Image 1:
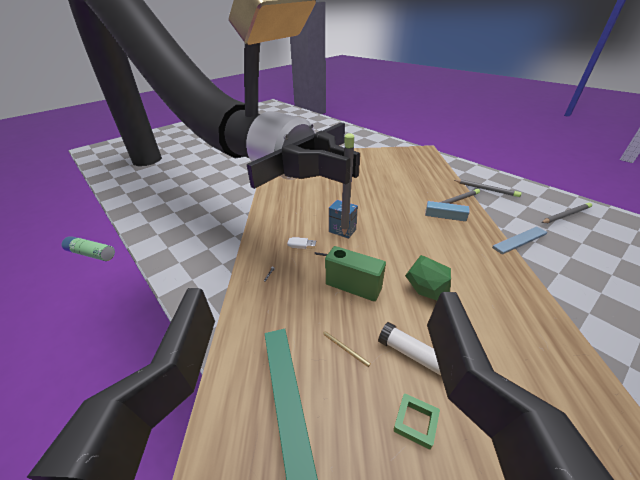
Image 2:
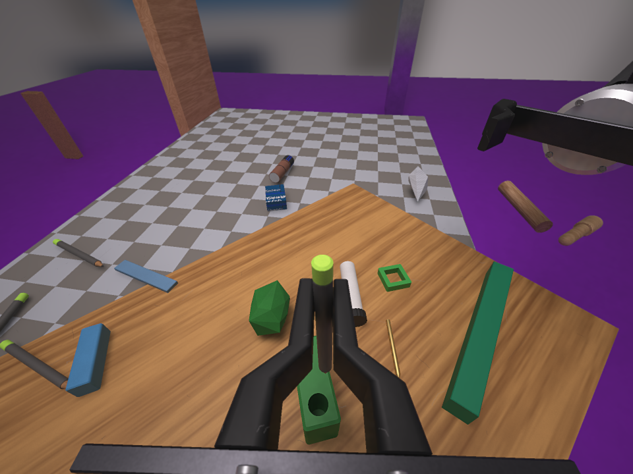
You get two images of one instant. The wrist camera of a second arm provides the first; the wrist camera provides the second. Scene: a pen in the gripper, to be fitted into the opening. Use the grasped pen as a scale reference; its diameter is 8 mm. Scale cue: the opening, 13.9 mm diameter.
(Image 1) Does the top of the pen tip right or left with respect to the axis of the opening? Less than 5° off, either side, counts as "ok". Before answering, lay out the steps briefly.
Leading end at (344, 235)
50 mm back along its center line: (346, 192)
If it were straight, that would be at (345, 192)
The difference has a component of 0.7 px right
At about 1.1 px/mm, that's 0.7 / 1.1 = 0.6 mm
Its top leans asin(0.6 / 50) = 1° that way, so its leading end points left
=> ok
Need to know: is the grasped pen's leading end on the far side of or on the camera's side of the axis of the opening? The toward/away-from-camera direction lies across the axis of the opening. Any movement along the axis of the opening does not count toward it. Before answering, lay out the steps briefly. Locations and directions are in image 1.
Image 1: leading end at (344, 235), opening at (339, 253)
Image 2: leading end at (325, 373), opening at (318, 404)
Let g be the gap along the axis, d the offset away from image 1's camera, and s the offset to the right in image 1
s ≈ 3.9 mm
In image 1 it looks 18.5 mm out along the axis: 0.75 g + 0.66 d - 0.01 s = 18.5
In image 2 it looks 5.0 mm across the axis (right is positive): -0.84 d - 0.55 s = 5.0
Solving: g = 32.2 mm, d = -8.5 mm
=> camera's side
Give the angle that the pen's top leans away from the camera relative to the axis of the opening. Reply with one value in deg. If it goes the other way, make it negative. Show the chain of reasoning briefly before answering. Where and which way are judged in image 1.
If it were straight, the pen would be seen about 52° from end-on
It's seen about 53° from end-on
Its top leans 53 - 52 = 1° away from the camera, so its leading end points towards the camera
=> 1
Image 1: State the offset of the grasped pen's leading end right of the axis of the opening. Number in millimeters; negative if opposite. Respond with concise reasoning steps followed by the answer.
Leading end at (344, 235), opening at (339, 253)
Gap along the axis ≈ 32.2 mm
Pushed straight in, it lands at (343, 259)
Its miss has a component of 3.6 px right
Scale that way ≈ 0.92 px/mm
Offset = 3.6 / 0.92 = 3.9 mm
=> 3.9
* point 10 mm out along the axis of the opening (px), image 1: (340, 247)
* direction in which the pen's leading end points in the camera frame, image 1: [0.02, 0.79, 0.62]
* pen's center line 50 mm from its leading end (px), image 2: (324, 333)
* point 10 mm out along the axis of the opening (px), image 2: (318, 399)
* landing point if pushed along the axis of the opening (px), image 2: (325, 391)
